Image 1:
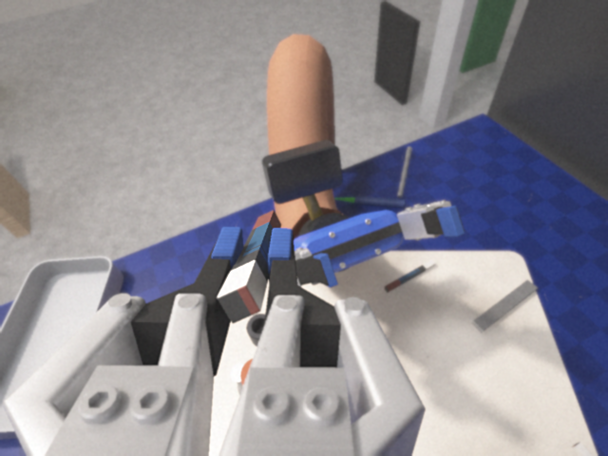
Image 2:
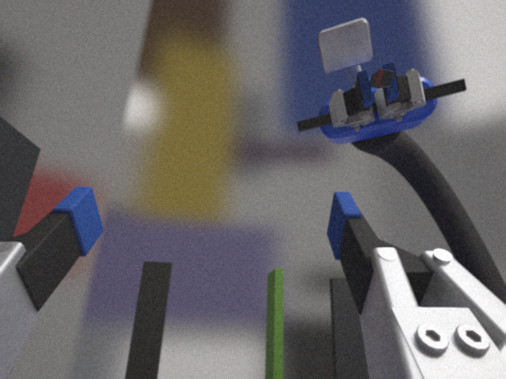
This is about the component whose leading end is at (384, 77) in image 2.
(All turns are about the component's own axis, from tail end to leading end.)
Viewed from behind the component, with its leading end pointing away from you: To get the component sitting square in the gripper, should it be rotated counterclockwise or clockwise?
Clockwise
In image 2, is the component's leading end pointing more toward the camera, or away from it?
Toward
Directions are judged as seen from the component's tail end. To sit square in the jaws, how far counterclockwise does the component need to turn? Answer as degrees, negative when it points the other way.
-27
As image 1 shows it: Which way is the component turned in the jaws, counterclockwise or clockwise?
Counterclockwise
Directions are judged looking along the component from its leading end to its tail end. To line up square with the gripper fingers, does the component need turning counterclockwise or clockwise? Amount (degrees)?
27° counterclockwise
